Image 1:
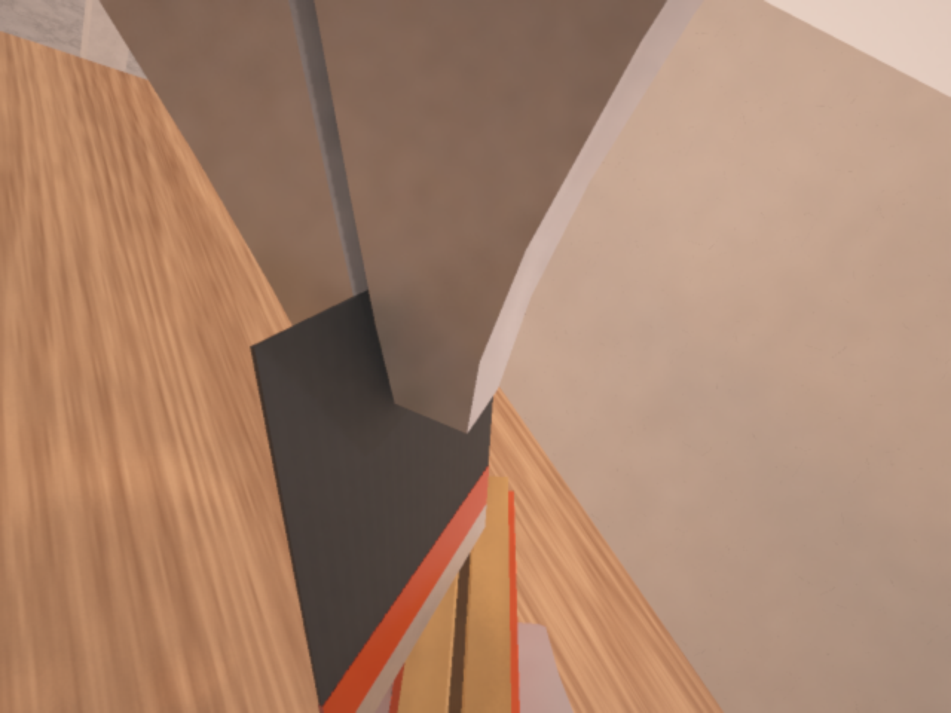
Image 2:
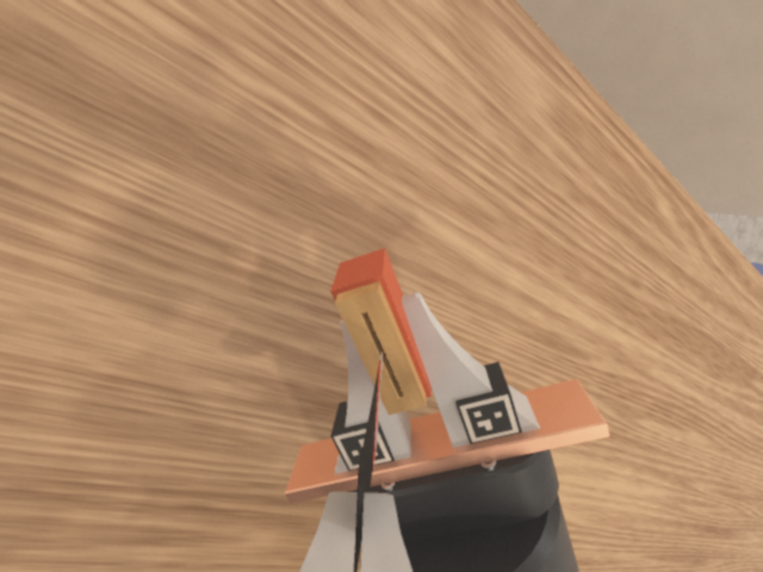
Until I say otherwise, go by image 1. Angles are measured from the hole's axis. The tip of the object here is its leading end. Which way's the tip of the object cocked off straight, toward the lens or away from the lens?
Toward
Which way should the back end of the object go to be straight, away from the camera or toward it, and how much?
Toward the camera, 8 degrees.
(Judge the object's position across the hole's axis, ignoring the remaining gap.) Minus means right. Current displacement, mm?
4 mm
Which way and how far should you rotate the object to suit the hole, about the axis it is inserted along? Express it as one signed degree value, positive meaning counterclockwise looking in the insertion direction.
+23°
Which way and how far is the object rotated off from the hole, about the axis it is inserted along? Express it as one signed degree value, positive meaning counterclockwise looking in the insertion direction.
-23°
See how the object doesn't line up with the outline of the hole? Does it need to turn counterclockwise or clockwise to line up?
counterclockwise
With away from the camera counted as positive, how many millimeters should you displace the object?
7 mm
